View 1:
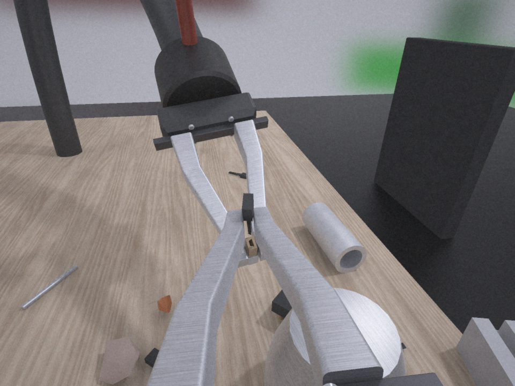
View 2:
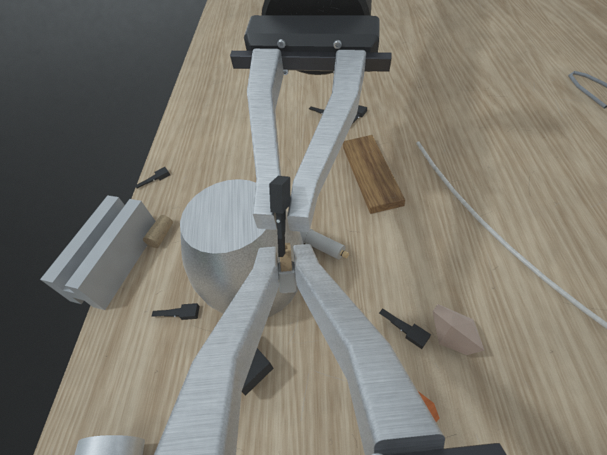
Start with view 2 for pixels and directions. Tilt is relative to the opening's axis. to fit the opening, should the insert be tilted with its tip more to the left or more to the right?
right
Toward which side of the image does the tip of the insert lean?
Left
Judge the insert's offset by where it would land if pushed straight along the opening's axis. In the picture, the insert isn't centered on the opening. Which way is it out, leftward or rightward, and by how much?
Leftward, 2 mm
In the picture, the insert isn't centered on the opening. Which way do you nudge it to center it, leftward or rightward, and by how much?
Rightward, 2 mm
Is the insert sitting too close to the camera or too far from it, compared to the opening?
Too close
